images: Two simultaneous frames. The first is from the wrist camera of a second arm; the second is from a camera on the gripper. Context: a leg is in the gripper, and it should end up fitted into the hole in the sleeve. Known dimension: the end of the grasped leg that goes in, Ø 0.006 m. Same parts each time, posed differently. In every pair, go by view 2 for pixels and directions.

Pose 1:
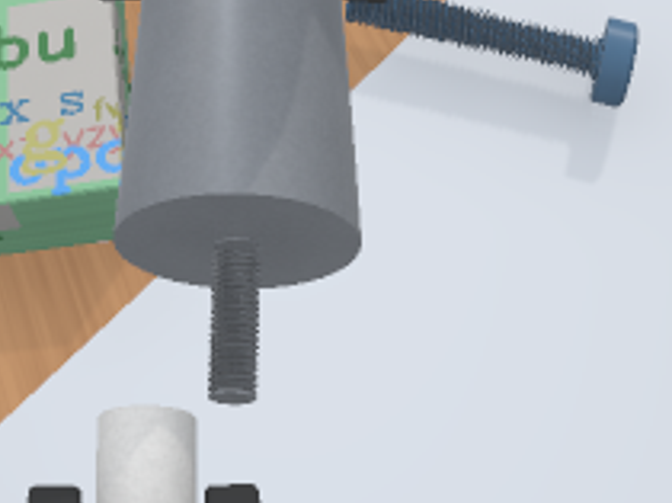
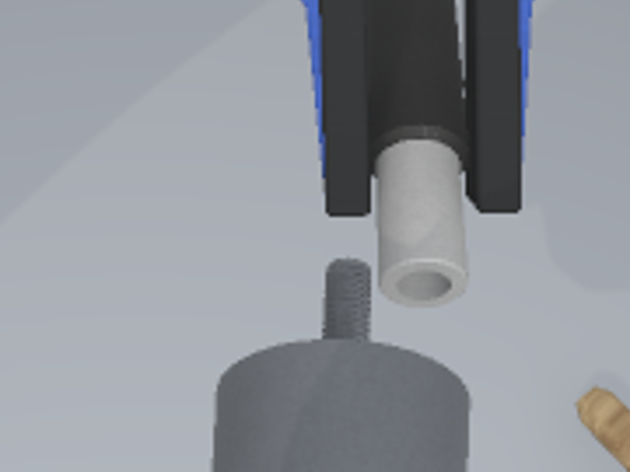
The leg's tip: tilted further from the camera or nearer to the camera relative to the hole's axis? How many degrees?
0°
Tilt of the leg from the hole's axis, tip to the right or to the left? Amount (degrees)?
Right, 3°
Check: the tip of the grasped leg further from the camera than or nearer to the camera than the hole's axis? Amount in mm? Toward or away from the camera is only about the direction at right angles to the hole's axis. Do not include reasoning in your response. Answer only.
Nearer, 5.8 mm
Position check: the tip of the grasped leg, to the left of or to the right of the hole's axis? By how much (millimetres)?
Left, 9.8 mm
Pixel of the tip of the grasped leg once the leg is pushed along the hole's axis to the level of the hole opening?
[348, 263]
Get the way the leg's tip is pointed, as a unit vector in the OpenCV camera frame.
[0.04, -0.86, 0.50]

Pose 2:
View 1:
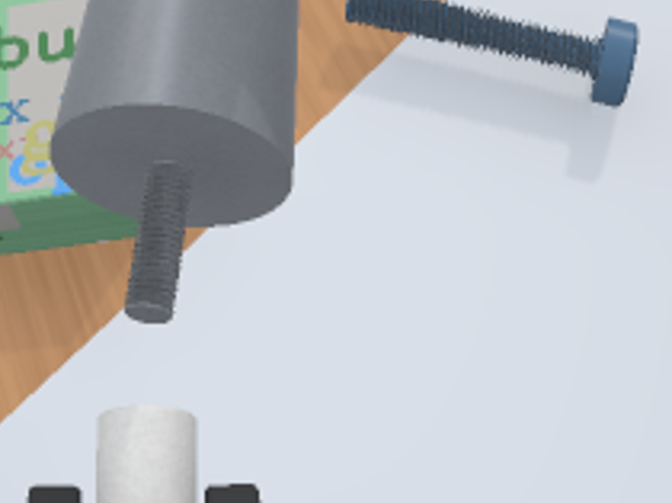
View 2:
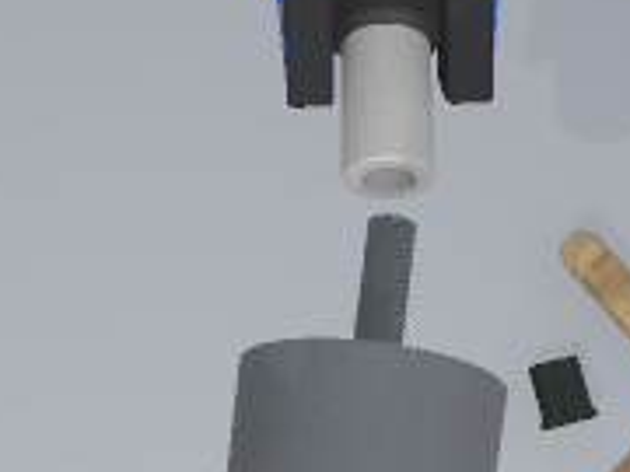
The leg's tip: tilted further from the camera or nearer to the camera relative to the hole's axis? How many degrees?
Nearer, 2°
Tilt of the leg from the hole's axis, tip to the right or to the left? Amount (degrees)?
Right, 8°
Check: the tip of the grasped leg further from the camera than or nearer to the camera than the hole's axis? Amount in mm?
Nearer, 8.7 mm
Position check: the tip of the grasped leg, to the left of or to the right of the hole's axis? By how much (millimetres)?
Right, 0.3 mm
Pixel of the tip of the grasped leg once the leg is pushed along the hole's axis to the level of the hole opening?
[390, 148]
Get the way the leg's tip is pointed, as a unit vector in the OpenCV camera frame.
[0.13, -0.95, 0.29]
